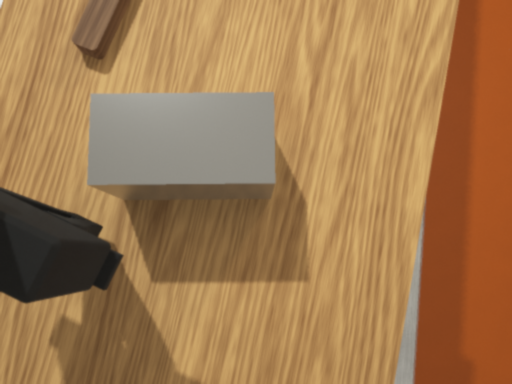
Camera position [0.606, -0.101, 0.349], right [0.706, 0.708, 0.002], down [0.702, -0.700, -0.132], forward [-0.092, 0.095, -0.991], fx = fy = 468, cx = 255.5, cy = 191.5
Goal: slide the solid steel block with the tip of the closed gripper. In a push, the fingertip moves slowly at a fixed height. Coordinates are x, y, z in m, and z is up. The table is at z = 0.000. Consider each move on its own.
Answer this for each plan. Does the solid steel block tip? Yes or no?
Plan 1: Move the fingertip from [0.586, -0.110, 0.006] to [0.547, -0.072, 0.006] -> No
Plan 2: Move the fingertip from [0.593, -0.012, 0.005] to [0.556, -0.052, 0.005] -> No
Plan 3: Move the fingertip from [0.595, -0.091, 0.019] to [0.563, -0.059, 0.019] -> No
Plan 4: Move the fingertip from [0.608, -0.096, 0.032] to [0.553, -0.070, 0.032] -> No
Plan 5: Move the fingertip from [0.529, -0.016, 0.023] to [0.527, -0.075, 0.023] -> No
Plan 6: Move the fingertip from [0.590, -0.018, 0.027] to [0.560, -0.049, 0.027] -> No
